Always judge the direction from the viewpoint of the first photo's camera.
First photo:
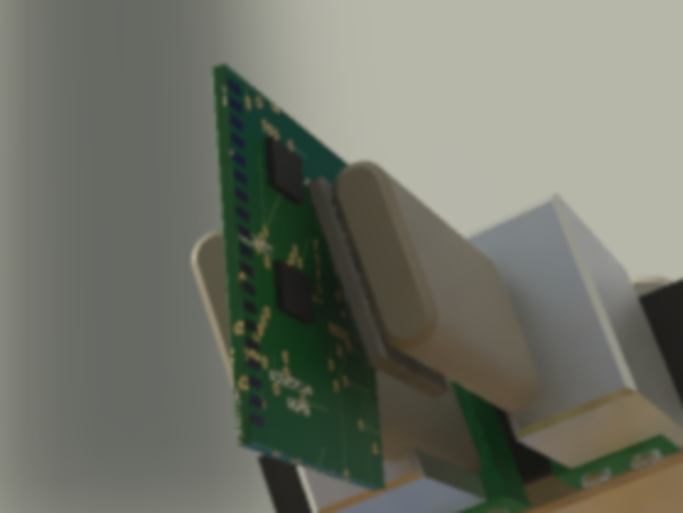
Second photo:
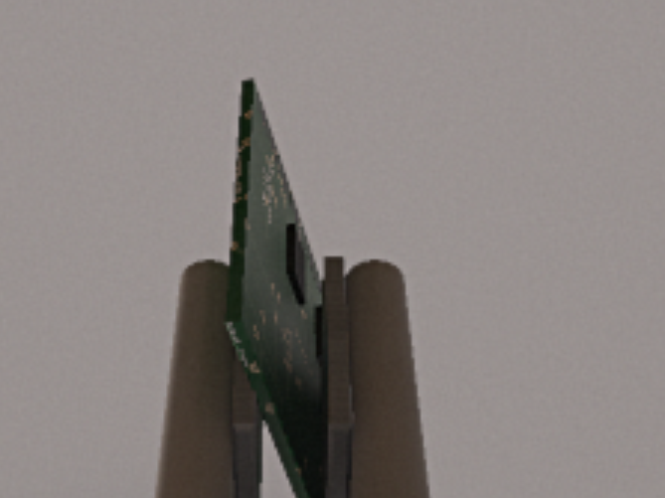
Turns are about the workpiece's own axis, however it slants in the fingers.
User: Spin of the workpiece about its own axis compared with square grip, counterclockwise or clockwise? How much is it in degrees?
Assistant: 15° clockwise
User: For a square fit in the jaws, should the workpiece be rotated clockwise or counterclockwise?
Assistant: Counterclockwise
